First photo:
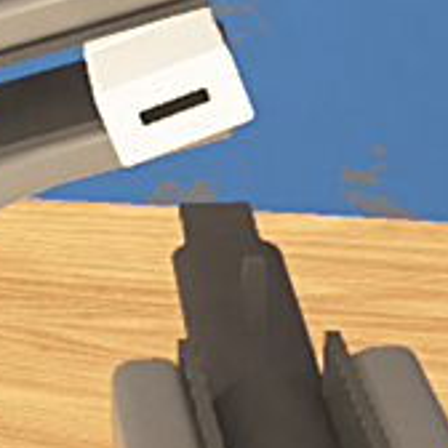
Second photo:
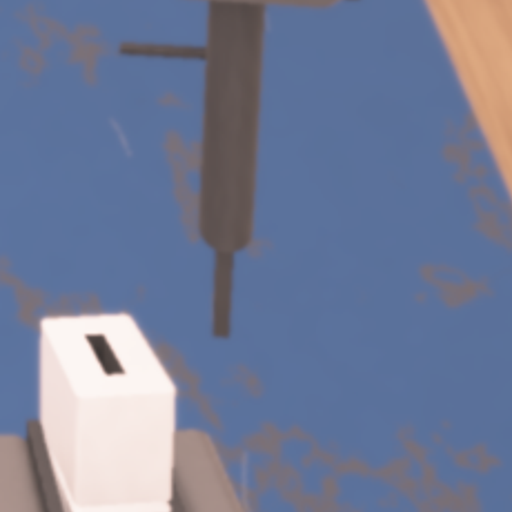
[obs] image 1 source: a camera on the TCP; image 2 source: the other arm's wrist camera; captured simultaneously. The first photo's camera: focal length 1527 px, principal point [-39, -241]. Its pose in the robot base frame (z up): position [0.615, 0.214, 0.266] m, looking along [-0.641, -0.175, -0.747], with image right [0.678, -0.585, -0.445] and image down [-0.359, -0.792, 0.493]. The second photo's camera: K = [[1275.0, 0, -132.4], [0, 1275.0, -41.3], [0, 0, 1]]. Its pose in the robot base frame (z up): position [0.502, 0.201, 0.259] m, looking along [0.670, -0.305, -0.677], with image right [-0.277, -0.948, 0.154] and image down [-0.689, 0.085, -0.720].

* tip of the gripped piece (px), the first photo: [214, 208]
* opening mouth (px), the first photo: [174, 106]
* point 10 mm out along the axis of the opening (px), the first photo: [195, 166]
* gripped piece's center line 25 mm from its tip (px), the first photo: [267, 412]
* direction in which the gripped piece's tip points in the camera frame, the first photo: [0.02, -0.23, 0.97]
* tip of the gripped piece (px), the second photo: [220, 318]
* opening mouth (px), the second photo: [104, 353]
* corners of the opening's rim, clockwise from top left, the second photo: [83, 334], [103, 333], [127, 374], [105, 376]
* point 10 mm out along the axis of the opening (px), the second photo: [107, 218]
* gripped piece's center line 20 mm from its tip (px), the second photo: [234, 45]
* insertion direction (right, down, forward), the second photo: [0.02, 0.98, 0.18]
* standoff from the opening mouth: 2.2 mm
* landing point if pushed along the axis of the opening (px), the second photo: [219, 347]
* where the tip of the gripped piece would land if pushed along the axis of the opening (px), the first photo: [209, 194]
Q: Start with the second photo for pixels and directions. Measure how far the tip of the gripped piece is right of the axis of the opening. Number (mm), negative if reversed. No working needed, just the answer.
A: +7.9
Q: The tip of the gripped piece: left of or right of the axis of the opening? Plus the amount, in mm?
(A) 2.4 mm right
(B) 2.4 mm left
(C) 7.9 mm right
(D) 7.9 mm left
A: C
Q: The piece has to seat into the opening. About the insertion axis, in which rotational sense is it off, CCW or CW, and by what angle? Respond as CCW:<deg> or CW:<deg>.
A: CW:20.0
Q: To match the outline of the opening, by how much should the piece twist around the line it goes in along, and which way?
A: Anticlockwise, 20.0°.
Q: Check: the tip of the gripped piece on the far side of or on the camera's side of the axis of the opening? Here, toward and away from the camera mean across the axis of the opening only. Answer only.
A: far side
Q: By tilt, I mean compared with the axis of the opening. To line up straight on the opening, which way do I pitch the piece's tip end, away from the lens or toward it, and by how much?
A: Toward the lens, 2.3°
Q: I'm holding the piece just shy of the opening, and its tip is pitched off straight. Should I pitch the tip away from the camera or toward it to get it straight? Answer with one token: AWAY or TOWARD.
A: TOWARD
